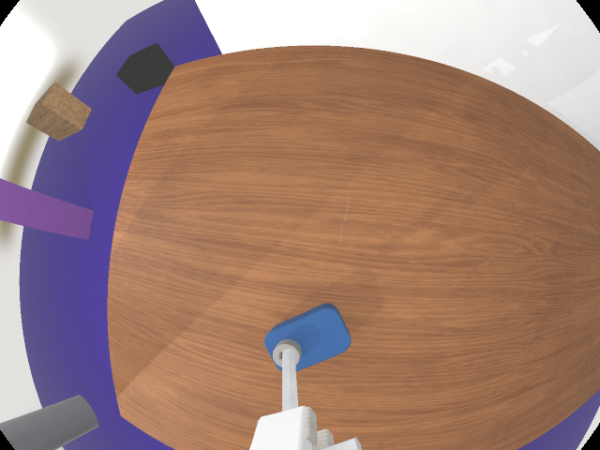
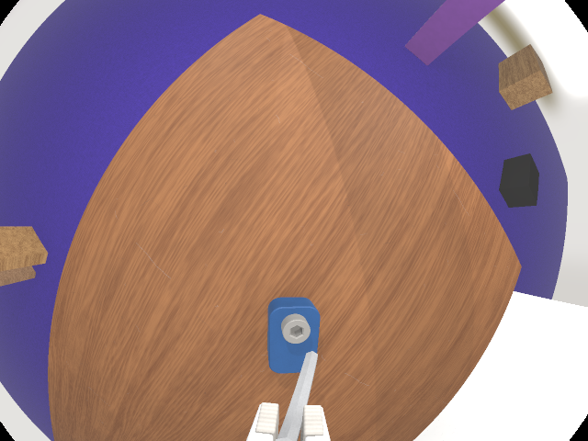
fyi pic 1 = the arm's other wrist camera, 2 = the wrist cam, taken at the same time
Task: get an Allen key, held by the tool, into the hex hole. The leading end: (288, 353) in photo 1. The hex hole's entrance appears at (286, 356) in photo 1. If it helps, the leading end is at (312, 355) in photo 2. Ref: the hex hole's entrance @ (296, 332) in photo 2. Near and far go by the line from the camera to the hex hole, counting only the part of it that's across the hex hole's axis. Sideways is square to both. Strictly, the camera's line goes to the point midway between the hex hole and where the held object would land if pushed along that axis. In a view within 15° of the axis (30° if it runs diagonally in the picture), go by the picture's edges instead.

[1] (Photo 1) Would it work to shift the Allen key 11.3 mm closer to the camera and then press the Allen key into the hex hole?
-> Not yet. That move goes the wrong way. Tilt the Allen key's rear end 16° left and 13° closer to the camera, pivoting on its leading end. Move the Allen key 11.3 mm farther from the camera. Then guide it straight in.
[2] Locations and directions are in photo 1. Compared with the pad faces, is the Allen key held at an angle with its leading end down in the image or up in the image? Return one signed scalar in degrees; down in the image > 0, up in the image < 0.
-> -10
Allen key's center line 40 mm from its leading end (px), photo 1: (289, 403)
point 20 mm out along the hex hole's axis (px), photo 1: (280, 368)
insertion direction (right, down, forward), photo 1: [0.12, 0.17, 0.98]
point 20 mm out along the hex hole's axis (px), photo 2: (302, 346)
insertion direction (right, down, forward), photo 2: [-0.14, 0.01, 0.99]
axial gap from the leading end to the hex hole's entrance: 17.9 mm
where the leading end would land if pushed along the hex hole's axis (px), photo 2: (306, 342)
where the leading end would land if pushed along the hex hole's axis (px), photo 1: (292, 343)
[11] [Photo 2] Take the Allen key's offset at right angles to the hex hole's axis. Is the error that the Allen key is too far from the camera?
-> Yes
